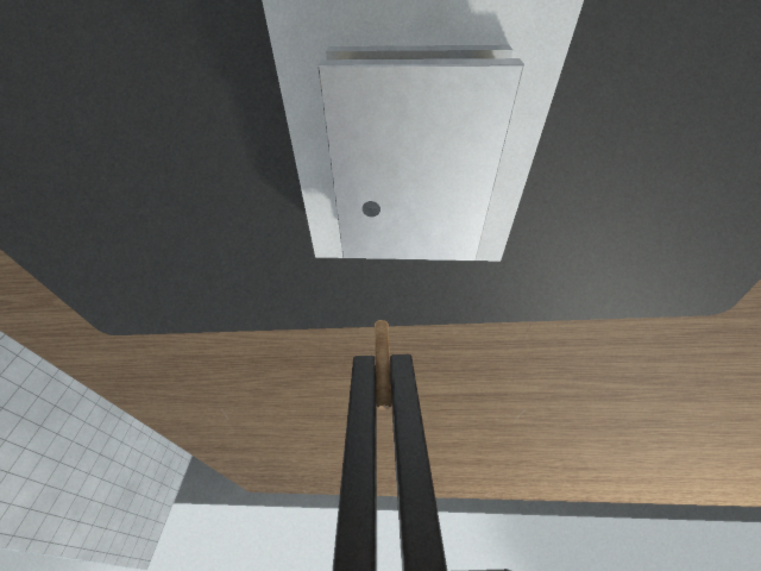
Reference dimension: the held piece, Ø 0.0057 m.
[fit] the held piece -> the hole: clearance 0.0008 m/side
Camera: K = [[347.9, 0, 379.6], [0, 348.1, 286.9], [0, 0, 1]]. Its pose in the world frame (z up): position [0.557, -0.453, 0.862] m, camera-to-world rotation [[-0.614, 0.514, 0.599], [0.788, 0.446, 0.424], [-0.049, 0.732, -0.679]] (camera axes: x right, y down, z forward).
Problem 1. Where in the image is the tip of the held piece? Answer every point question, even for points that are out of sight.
(381, 322)
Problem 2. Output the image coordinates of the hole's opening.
(371, 209)
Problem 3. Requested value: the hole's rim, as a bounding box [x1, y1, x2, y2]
[361, 201, 380, 216]
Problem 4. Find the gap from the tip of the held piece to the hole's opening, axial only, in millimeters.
21.0 mm
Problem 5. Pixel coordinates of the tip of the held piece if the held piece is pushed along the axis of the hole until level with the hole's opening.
(383, 287)
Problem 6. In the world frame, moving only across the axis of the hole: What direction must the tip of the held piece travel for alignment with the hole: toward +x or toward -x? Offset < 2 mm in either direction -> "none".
-x
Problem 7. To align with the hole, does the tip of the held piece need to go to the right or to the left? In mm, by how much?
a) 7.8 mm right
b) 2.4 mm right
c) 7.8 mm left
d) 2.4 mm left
c
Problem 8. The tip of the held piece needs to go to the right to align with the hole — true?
no
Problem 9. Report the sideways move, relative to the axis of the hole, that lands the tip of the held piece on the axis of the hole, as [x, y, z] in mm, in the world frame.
[-31.5, -30.8, 0.0]
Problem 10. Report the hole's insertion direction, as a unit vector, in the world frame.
[0.00, 0.00, -1.00]
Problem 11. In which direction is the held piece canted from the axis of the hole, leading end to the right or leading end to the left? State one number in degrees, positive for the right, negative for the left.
-4.3
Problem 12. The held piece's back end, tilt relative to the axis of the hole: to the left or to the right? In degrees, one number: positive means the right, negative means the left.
4.3
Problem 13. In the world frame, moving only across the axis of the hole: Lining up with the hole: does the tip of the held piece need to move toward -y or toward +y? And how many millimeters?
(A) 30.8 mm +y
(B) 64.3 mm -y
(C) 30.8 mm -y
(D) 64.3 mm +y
C
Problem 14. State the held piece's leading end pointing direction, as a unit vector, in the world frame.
[0.04, -0.06, -1.00]
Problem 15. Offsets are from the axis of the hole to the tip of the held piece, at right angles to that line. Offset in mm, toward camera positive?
-43.4 mm
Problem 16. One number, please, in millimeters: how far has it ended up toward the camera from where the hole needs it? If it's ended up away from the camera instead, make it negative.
-43.4 mm
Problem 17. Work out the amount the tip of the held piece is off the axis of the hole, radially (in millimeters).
44.1 mm
